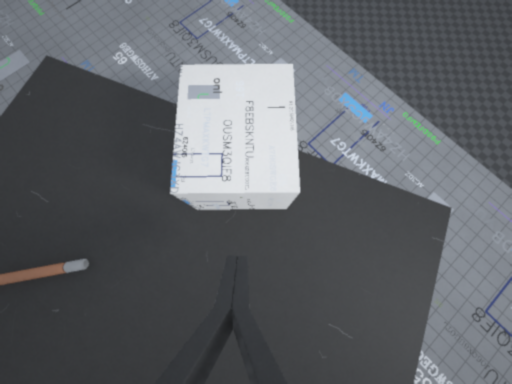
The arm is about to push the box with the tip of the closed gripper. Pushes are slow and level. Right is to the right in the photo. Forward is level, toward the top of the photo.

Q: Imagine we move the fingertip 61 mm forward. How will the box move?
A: It slides along with almost no turn.

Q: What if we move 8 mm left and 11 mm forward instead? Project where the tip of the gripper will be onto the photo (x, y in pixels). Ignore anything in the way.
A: (224, 247)

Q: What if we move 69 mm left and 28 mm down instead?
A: (138, 263)

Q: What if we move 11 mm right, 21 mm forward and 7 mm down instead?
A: (257, 229)
